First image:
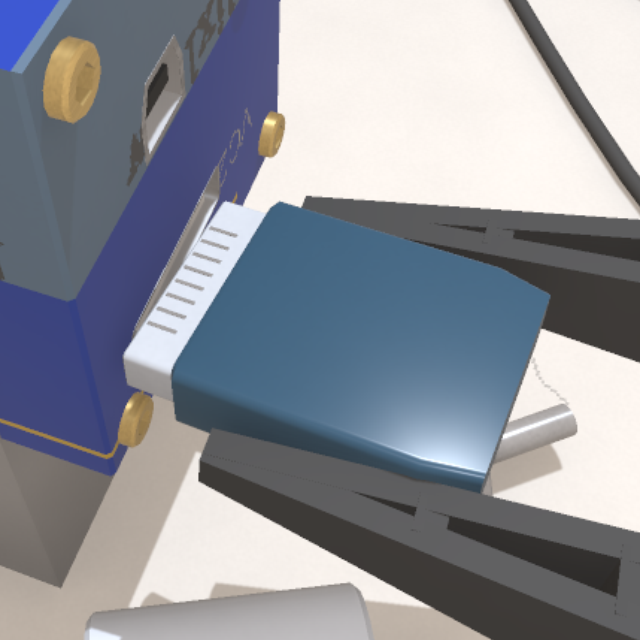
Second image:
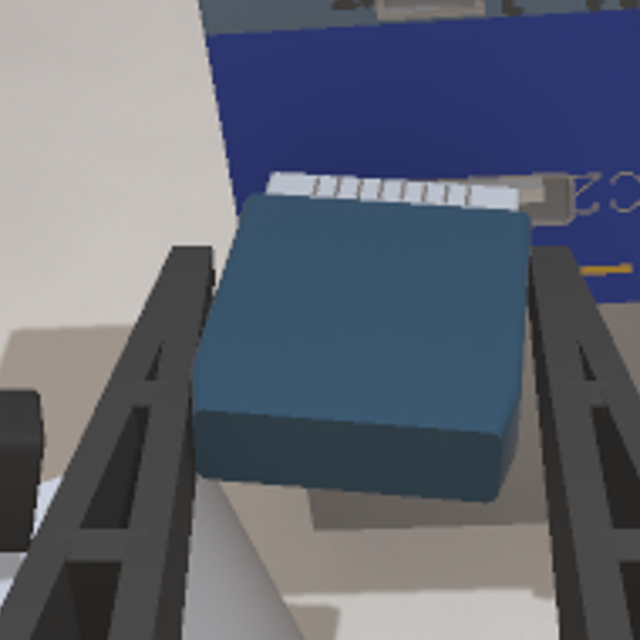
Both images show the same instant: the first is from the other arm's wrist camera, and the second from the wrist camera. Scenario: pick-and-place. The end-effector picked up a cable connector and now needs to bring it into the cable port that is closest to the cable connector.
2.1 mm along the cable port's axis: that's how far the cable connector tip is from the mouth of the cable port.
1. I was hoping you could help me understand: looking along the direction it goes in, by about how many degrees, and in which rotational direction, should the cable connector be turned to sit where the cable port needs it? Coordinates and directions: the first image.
5.3° counterclockwise

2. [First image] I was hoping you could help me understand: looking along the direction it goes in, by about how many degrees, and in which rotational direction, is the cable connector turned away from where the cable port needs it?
5.3° clockwise

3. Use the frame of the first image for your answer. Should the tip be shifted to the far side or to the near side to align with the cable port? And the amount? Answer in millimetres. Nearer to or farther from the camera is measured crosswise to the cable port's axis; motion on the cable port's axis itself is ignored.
Far side, 4.8 mm

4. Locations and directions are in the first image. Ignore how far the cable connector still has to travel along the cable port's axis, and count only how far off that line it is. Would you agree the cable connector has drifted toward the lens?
Yes

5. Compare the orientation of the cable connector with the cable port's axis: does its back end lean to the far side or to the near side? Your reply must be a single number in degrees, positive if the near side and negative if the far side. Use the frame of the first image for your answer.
4.8

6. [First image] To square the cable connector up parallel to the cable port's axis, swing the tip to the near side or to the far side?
Near side

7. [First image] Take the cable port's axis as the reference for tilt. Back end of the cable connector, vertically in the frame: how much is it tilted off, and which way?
1.7°, down

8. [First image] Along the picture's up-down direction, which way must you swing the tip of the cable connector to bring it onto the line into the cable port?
Downward
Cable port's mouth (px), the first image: [178, 260]
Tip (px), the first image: [177, 288]
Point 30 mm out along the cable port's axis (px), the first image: [423, 333]
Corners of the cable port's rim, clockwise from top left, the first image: [217, 165], [218, 196], [137, 362], [132, 334]
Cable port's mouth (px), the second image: [445, 205]
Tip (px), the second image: [393, 201]
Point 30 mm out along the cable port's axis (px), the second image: [444, 400]
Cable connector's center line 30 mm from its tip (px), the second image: [359, 386]
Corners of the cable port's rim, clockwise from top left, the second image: [319, 188], [569, 175], [570, 221], [325, 233]
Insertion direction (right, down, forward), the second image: [0.04, -0.62, 0.78]
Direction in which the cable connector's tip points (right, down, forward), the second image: [0.11, -0.58, 0.81]
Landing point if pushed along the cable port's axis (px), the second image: [394, 190]
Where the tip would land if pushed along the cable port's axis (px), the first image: [160, 283]

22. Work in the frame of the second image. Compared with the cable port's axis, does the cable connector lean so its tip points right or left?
Right

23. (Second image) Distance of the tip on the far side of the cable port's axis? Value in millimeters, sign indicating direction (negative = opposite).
-1.8

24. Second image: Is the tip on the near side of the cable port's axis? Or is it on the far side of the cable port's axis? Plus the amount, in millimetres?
Near side, 1.8 mm
